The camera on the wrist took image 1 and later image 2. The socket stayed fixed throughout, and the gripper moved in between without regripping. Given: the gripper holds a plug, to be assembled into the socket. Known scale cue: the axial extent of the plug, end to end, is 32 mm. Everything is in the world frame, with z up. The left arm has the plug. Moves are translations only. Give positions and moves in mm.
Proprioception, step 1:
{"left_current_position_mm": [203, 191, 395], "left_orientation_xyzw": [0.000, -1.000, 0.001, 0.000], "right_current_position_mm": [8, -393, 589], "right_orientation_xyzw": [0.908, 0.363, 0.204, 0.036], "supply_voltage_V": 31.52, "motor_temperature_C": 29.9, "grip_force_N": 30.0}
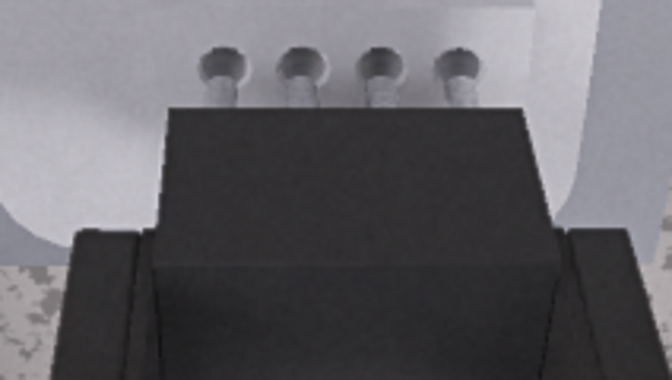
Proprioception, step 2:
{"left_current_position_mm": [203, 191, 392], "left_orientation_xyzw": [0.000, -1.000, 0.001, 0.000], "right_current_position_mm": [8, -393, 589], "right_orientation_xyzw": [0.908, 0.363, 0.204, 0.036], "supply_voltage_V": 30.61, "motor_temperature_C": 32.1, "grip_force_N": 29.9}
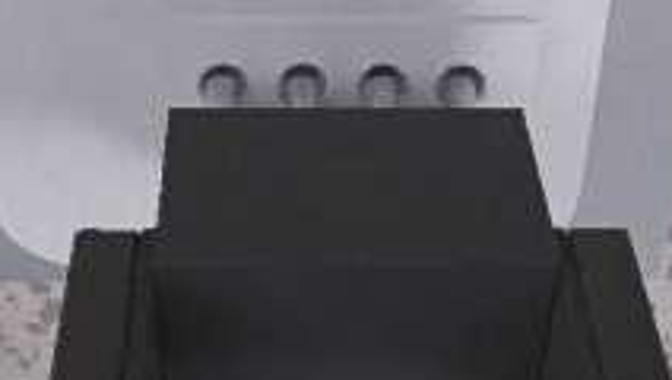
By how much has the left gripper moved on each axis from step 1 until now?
[0, 0, -3]
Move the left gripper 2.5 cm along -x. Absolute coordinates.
[178, 191, 392]
